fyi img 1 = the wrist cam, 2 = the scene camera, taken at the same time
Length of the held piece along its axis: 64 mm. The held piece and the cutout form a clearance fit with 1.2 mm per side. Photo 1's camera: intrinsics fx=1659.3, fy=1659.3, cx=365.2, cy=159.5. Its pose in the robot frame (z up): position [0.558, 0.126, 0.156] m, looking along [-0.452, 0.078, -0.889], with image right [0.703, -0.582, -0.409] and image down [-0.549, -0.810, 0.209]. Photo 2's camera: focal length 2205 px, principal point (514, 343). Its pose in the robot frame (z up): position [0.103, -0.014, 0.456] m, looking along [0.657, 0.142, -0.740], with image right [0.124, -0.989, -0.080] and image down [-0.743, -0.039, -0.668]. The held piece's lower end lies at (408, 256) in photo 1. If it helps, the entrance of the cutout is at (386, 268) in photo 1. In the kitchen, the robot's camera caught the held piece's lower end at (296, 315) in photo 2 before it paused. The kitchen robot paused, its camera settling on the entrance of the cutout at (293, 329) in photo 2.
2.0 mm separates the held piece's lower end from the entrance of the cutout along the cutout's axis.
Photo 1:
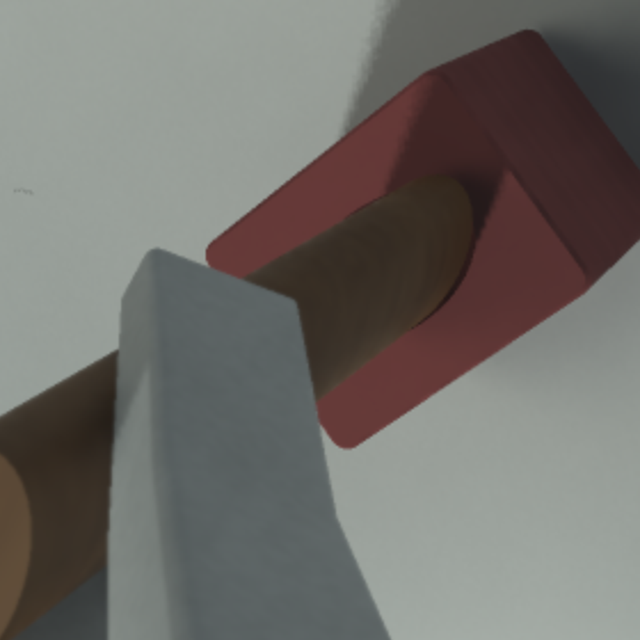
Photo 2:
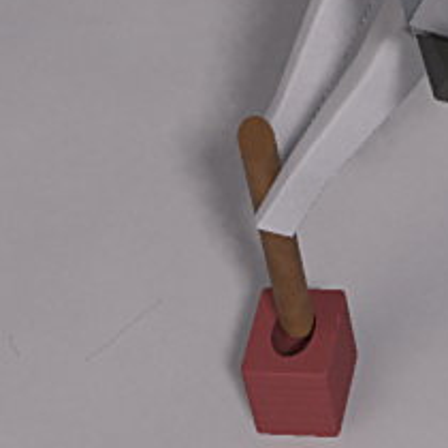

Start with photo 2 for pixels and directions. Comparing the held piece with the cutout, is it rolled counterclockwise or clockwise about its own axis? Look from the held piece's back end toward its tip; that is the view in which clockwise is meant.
counterclockwise

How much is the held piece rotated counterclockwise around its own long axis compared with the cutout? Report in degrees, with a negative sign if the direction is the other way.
19

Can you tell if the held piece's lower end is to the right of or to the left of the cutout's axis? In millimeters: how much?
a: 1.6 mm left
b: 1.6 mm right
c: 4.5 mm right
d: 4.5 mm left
b

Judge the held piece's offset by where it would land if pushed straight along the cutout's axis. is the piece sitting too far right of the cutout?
yes

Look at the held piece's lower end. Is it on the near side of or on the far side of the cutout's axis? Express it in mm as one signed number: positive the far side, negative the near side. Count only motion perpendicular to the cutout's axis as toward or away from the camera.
3.2

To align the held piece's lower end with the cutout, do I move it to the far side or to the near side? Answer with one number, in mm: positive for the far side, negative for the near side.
-3.2
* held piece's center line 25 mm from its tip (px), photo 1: (278, 344)
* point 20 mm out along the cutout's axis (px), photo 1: (285, 335)
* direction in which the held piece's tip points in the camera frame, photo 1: [0.41, -0.21, 0.89]
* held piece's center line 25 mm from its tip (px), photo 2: (281, 249)
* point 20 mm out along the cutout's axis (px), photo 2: (281, 278)
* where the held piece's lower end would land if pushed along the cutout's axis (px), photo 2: (297, 320)
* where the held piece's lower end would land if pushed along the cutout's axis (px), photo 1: (417, 250)
